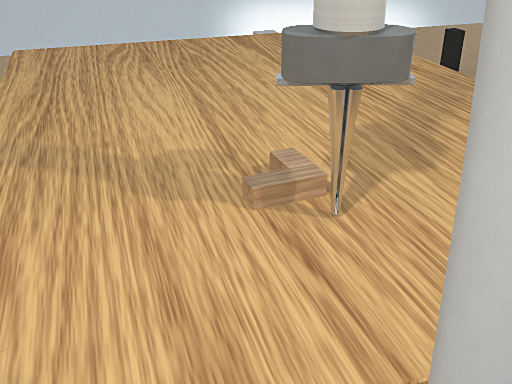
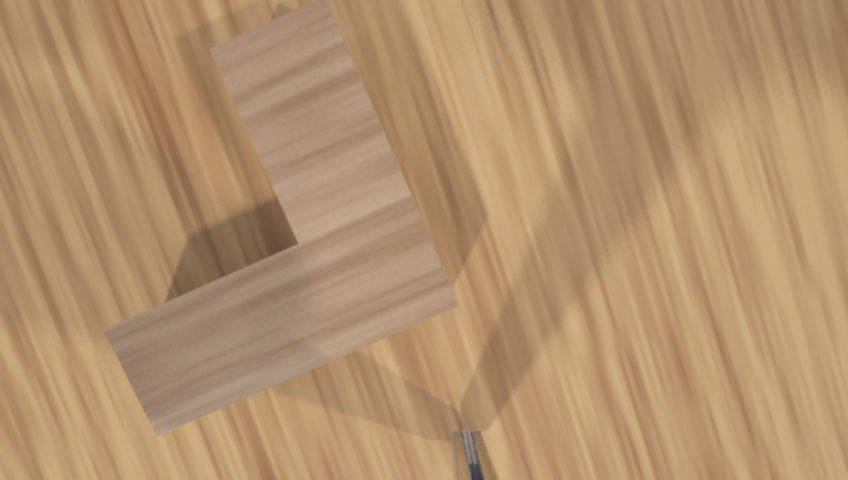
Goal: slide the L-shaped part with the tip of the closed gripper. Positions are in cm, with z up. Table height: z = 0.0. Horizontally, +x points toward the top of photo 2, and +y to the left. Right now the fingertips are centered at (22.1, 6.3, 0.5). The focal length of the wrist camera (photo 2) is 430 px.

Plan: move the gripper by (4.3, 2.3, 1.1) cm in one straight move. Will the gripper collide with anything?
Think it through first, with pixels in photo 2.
Path of the gripper's tip: (466, 443) to (371, 288)
Height above the table: 0.5 cm to 1.6 cm
After 3.4 cm, a finger hits the L-shaped part at (388, 334).
Answer: Yes

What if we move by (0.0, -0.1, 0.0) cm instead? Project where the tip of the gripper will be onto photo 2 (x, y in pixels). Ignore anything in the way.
(471, 443)

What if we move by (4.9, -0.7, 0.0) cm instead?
(493, 258)

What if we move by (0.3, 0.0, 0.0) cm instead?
(466, 431)
